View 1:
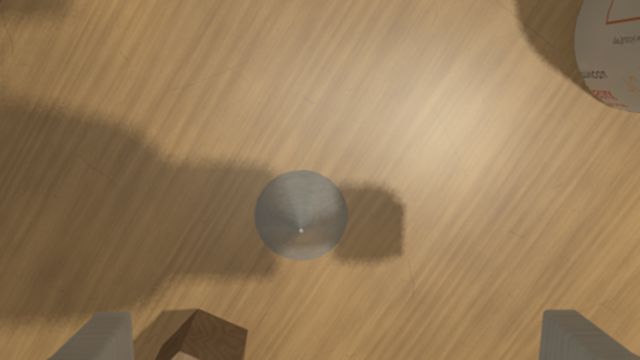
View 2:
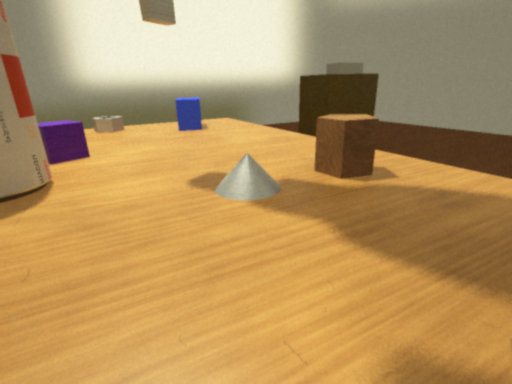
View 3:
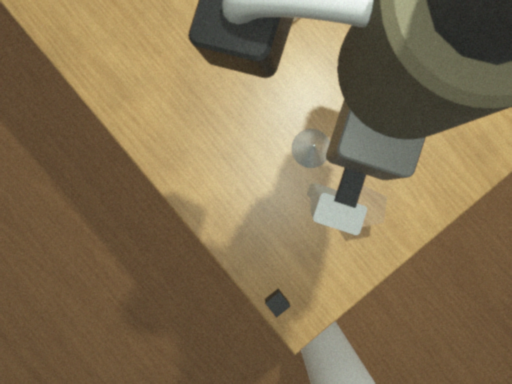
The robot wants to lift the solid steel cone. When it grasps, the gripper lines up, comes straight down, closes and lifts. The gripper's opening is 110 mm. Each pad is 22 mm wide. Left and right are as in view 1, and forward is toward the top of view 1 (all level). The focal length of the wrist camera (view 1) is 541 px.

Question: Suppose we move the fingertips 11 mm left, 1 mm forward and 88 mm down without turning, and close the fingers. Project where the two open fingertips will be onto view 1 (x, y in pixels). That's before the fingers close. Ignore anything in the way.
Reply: (171, 244) and (427, 244)

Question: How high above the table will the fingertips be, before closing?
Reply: 15 mm

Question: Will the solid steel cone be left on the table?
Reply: Yes.

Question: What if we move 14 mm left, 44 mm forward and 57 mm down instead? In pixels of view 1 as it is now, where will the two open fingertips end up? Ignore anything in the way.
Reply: (134, 155) and (442, 156)
